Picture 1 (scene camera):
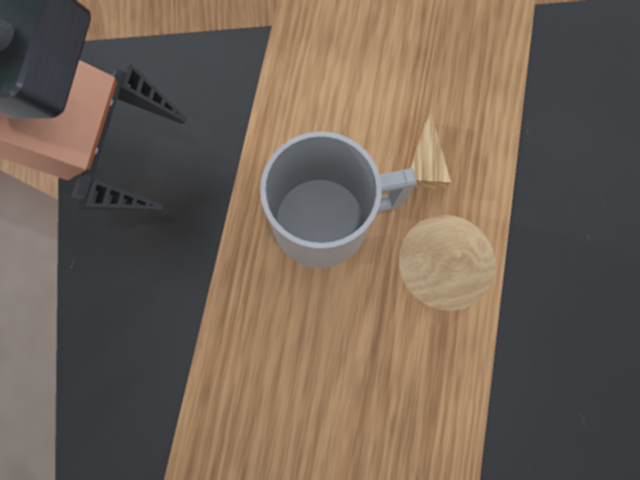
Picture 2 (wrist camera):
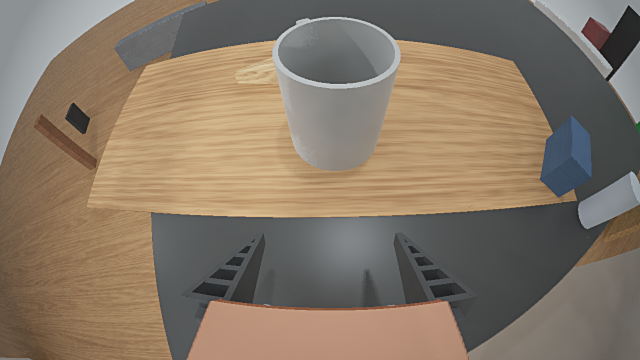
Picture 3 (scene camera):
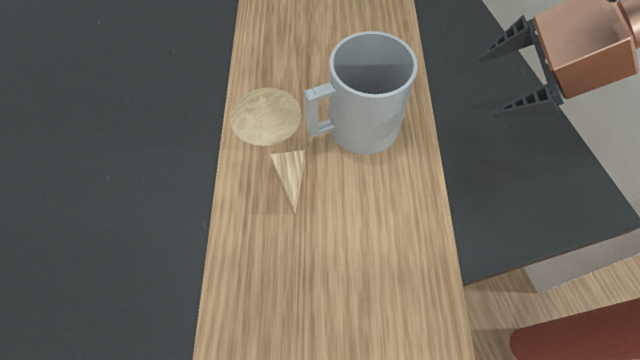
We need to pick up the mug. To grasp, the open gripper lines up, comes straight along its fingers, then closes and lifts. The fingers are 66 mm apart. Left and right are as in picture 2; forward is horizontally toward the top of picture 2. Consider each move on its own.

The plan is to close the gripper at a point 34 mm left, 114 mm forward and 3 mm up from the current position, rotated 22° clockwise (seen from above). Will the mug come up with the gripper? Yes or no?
No

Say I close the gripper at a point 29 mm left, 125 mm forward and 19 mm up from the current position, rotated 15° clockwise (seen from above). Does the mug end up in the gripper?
Yes.

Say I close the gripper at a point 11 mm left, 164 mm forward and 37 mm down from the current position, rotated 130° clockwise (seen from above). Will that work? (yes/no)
yes
